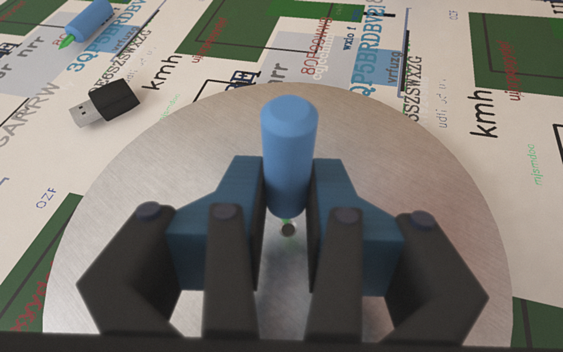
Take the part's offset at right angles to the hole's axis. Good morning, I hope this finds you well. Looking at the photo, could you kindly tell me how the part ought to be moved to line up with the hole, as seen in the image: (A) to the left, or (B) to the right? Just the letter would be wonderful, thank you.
B

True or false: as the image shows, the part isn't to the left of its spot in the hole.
False

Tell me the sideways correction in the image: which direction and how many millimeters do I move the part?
Right, 0.6 mm

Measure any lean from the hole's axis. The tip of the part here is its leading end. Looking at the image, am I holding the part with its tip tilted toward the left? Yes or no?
Yes

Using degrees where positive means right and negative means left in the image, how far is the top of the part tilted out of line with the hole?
6°

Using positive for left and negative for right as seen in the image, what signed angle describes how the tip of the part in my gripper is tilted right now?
6°
